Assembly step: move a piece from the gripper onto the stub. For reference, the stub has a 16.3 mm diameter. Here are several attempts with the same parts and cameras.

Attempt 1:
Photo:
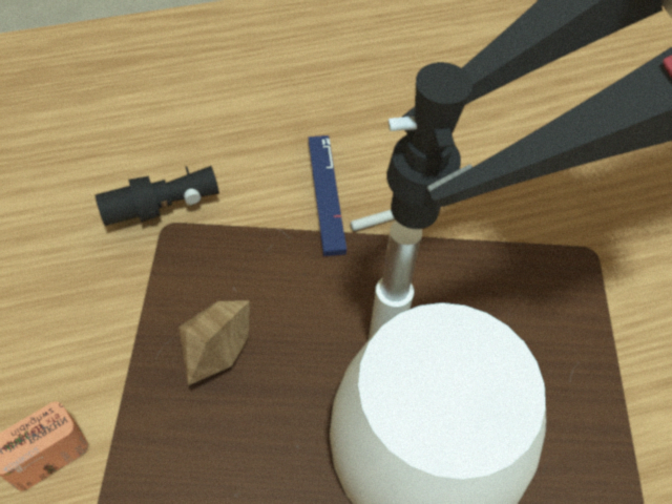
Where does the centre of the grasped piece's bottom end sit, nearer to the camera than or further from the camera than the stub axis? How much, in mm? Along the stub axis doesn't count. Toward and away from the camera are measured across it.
nearer, 5.2 mm
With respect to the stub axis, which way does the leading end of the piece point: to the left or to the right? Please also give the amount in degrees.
left, 1 degree
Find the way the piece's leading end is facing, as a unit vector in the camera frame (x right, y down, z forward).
[-0.04, 0.52, 0.85]

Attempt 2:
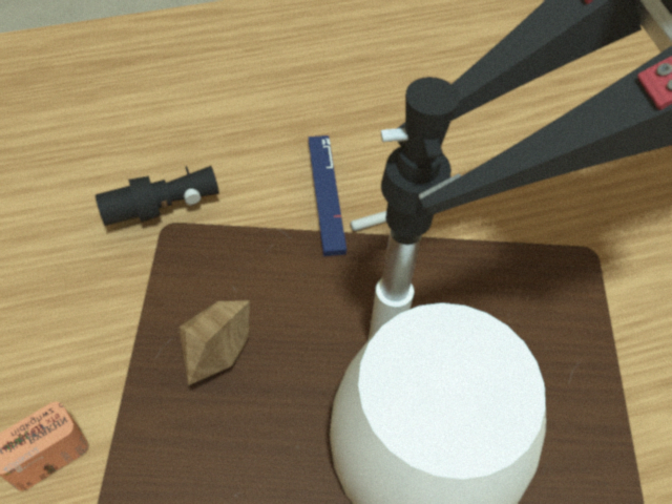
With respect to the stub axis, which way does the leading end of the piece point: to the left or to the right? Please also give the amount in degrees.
0 degrees
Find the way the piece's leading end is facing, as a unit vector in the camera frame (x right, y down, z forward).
[-0.03, 0.55, 0.83]

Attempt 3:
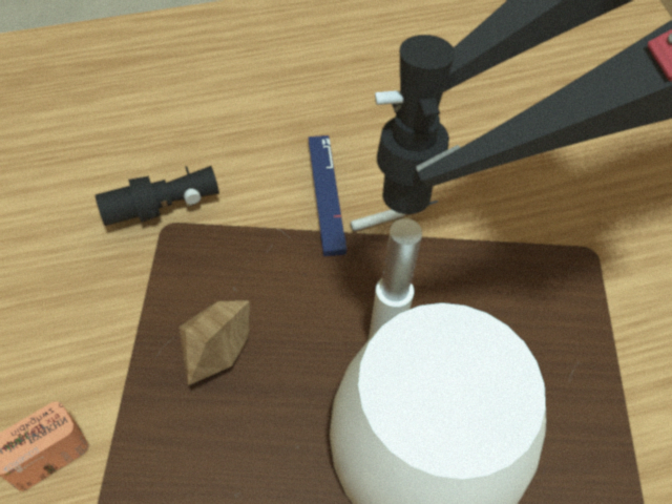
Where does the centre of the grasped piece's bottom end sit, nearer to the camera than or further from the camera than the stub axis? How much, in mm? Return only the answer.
0.0 mm
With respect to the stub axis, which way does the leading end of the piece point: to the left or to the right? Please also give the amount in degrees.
right, 1 degree
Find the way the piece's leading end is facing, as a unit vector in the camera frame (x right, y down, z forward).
[-0.02, 0.61, 0.79]

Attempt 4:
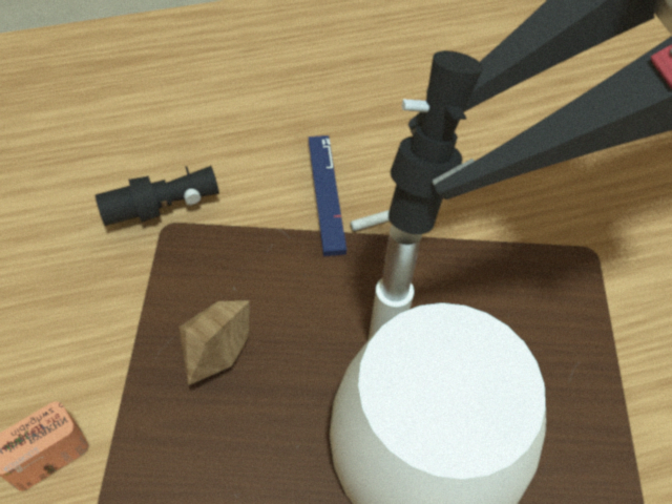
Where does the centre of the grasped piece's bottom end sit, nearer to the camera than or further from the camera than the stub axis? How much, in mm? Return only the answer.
nearer, 3.6 mm
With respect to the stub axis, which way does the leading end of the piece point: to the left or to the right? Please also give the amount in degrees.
left, 5 degrees
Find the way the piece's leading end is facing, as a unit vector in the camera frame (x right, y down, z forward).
[-0.17, 0.77, 0.62]

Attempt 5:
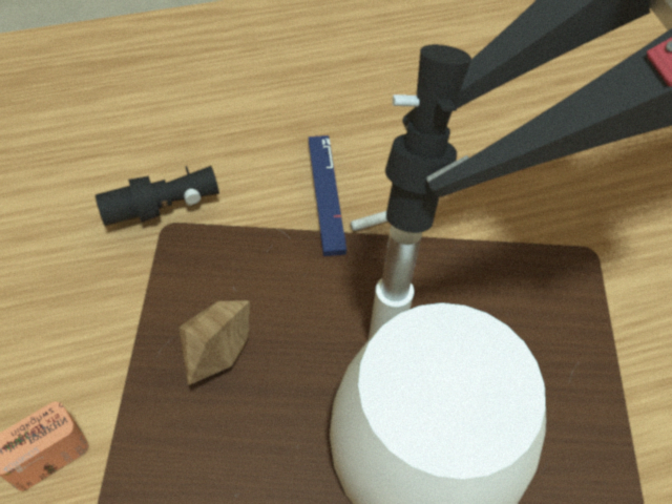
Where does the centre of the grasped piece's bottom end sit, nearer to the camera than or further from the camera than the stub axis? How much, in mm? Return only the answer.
nearer, 5.8 mm
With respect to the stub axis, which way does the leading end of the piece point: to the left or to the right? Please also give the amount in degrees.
left, 1 degree
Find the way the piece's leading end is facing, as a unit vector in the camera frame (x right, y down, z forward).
[-0.12, 0.80, 0.59]

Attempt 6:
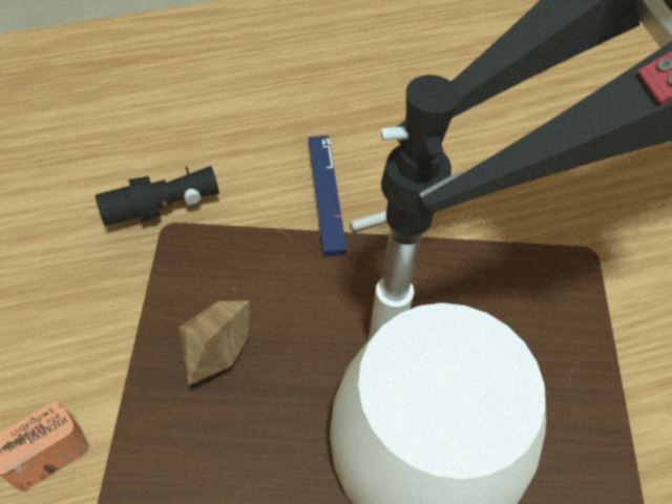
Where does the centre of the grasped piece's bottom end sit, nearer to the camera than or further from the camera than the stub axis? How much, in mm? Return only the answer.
0.0 mm
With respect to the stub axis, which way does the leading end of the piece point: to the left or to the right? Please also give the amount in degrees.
0 degrees
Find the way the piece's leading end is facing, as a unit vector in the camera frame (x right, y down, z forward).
[-0.03, 0.55, 0.83]

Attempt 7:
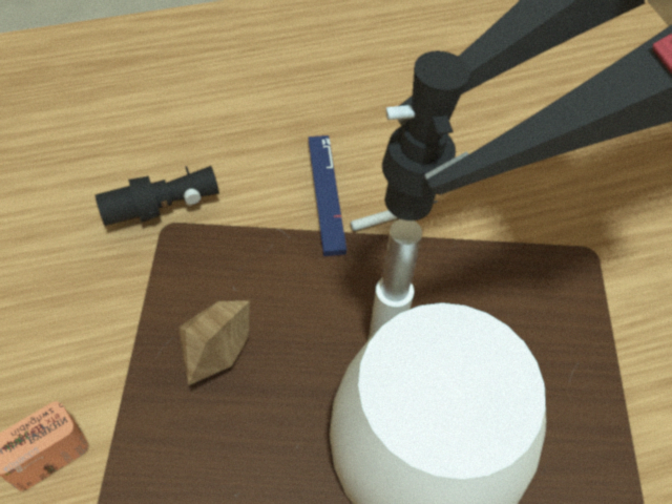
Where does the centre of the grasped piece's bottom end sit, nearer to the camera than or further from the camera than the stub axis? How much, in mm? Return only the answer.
nearer, 0.8 mm
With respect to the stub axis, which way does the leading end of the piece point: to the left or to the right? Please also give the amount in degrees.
left, 2 degrees
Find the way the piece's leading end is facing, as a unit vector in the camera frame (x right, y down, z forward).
[-0.07, 0.55, 0.83]

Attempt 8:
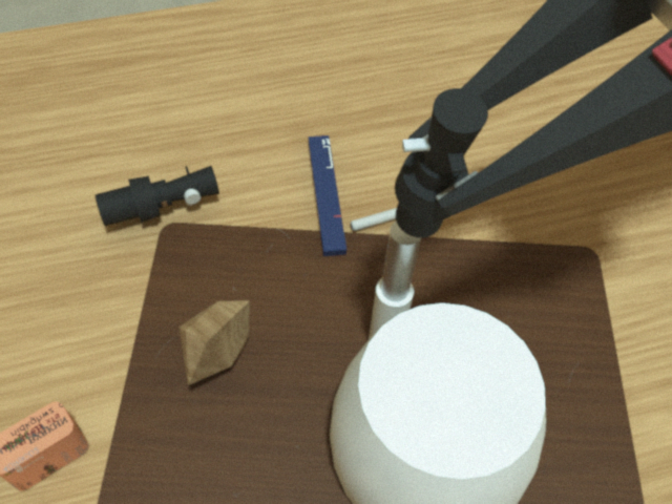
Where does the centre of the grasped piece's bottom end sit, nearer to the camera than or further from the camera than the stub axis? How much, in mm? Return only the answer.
nearer, 2.4 mm
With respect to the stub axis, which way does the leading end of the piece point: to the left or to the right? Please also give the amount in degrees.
left, 5 degrees
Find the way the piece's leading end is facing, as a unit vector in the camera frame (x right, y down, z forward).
[-0.09, 0.45, 0.89]
